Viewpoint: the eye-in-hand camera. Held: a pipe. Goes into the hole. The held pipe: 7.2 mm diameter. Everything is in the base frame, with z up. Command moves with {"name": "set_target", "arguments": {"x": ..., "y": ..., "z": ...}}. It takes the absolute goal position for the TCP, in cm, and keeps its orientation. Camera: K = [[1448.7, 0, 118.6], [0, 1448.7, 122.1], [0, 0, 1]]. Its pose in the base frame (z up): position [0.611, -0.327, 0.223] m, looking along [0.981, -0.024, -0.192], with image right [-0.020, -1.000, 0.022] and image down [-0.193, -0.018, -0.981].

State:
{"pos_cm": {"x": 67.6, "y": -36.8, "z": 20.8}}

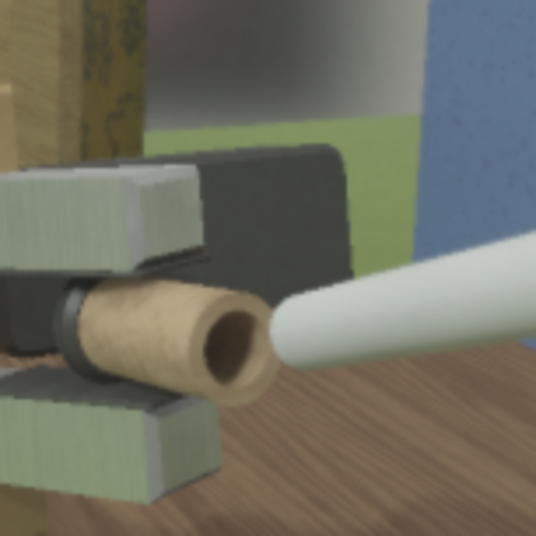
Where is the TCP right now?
{"x": 67.6, "y": -36.8, "z": 20.8}
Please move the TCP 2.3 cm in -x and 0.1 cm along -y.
{"name": "set_target", "arguments": {"x": 65.3, "y": -36.9, "z": 20.8}}
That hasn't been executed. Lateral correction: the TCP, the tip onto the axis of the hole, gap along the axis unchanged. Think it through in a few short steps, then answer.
Now at {"x": 67.6, "y": -36.8, "z": 20.8}
Move by {"x": -0.1, "y": 0.1, "z": -0.3}
x: 67.6 - 0.1 = 67.5
y: -36.8 + 0.1 = -36.7
z: 20.8 - 0.3 = 20.5
=> {"name": "set_target", "arguments": {"x": 67.5, "y": -36.7, "z": 20.5}}
